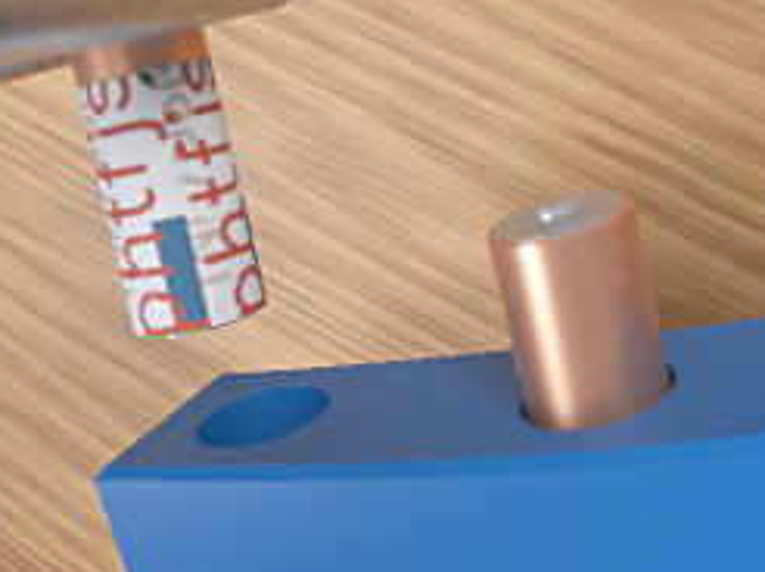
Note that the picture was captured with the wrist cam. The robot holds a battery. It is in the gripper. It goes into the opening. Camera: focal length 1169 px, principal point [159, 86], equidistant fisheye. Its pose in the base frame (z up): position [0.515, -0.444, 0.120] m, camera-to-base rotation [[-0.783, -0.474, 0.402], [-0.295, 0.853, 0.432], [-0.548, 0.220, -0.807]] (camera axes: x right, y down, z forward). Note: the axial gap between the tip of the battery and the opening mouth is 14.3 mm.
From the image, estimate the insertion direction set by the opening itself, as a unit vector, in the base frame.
[-0.65, 0.76, 0.00]

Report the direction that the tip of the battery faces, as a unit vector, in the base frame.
[-0.65, 0.75, 0.10]

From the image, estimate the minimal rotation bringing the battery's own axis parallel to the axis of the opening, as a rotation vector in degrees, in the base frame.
[-5, -4, 0]

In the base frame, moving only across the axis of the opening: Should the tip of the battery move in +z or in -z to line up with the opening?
-z

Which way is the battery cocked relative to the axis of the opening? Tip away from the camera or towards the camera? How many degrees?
5° towards

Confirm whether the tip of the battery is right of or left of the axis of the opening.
Left

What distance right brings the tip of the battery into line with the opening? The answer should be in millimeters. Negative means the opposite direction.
+3.3

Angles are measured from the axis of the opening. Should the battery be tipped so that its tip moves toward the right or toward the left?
Its tip should move toward the right.

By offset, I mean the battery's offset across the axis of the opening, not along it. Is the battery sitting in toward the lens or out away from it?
in

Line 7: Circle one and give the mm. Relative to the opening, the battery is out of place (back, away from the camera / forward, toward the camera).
Forward, toward the camera, 5.1 mm

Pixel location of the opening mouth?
[262, 416]

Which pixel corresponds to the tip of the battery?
[201, 319]

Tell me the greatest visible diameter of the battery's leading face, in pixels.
135

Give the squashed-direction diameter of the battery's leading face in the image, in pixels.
24

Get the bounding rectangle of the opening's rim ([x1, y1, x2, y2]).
[195, 386, 330, 448]

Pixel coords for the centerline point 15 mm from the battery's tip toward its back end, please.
[169, 181]

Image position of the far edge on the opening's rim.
[254, 394]

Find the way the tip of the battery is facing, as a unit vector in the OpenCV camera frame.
[0.23, 0.97, -0.02]

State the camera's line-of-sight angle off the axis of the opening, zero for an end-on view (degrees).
69

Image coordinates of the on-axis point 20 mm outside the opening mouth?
[213, 250]

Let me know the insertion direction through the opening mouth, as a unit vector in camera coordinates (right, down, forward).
[0.29, 0.96, 0.07]

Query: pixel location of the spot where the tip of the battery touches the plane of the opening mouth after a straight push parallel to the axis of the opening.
[238, 440]
